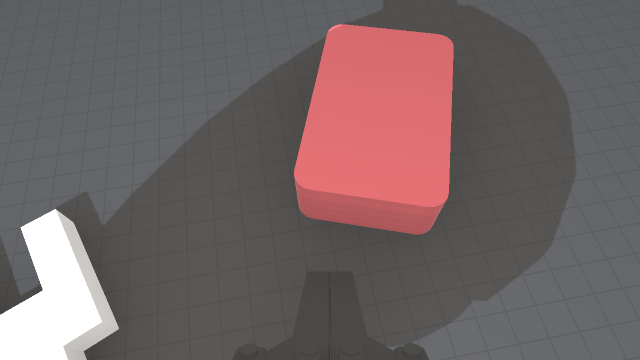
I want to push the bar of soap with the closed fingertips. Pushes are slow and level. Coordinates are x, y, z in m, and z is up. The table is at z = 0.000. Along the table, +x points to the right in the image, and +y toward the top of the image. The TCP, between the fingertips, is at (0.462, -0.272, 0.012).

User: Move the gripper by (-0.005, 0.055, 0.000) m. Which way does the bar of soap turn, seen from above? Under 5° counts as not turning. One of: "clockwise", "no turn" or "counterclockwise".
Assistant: clockwise
